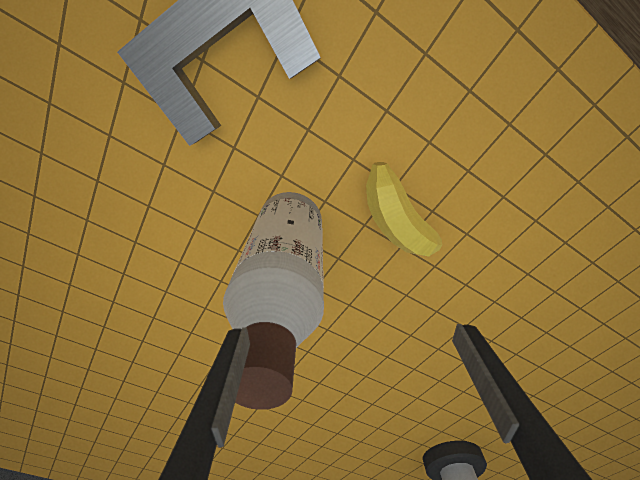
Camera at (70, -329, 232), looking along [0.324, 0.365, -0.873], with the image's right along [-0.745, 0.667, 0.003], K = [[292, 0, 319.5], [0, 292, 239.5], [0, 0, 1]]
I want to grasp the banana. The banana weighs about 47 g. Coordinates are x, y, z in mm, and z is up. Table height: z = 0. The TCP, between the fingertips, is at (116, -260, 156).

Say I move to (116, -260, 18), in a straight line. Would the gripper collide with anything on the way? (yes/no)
yes
